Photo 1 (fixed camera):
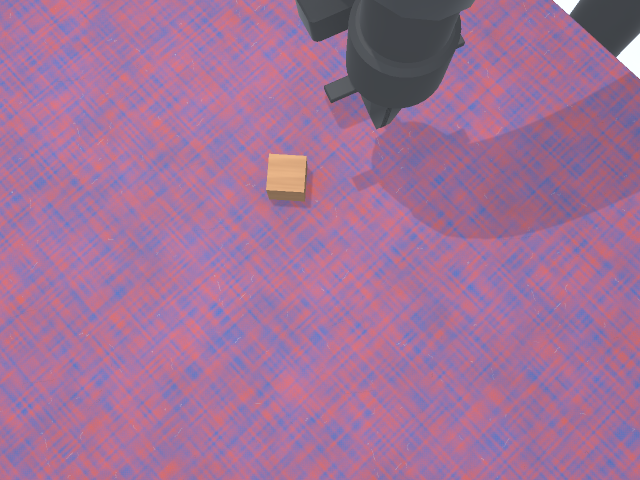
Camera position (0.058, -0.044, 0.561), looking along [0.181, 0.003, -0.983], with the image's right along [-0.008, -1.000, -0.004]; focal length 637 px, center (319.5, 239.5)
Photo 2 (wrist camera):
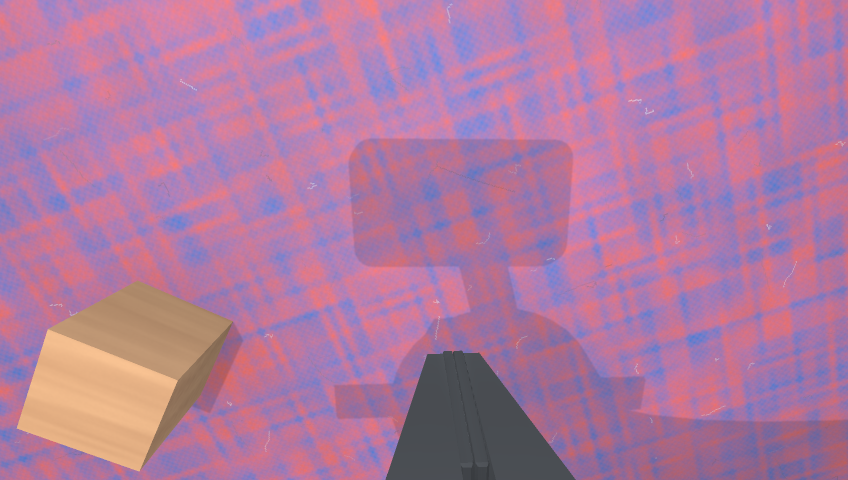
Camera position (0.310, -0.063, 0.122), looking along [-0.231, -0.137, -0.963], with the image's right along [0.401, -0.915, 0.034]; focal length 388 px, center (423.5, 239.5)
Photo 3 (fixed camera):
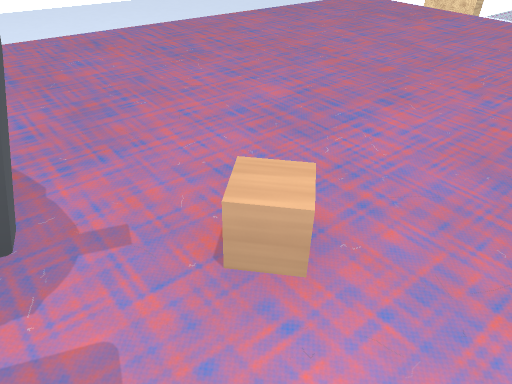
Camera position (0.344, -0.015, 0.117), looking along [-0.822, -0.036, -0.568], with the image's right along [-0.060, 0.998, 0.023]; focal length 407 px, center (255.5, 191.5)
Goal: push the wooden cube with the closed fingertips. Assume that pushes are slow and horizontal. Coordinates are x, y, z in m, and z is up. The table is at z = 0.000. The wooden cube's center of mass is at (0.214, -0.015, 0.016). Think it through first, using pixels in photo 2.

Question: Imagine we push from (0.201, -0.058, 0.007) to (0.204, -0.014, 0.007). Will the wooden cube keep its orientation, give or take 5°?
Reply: Center of mass: (138, 368)
Path: (275, 424) to (148, 374)
Looking along the push, its line passes 0.010 m left of the center of mass.
Pushing on the left turns it clockwise.
Answer: No
